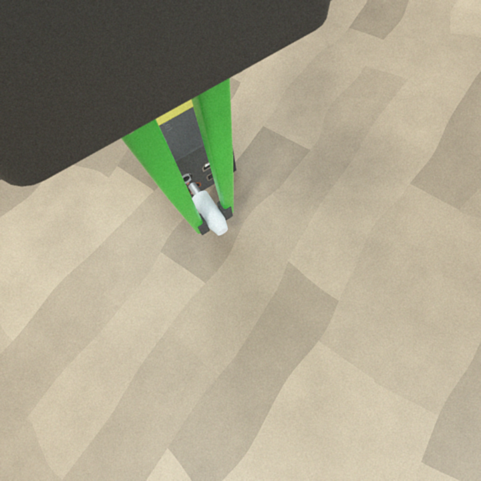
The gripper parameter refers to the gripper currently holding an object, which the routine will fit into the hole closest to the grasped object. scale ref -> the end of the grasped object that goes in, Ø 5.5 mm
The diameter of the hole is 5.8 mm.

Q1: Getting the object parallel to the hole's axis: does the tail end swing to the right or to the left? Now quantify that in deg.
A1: 1 degree right
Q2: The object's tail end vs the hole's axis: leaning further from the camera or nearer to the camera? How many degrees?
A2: 2 degrees further
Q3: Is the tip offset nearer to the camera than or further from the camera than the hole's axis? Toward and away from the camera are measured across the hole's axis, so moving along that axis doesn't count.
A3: Nearer
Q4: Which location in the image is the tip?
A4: (191, 184)
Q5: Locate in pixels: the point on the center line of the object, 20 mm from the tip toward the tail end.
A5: (206, 207)
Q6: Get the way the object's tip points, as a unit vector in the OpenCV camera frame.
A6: [-0.54, -0.79, 0.30]
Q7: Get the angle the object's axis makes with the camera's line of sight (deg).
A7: 60
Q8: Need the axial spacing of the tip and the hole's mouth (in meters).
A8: 0.0081
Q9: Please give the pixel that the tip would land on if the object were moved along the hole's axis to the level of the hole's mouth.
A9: (185, 175)
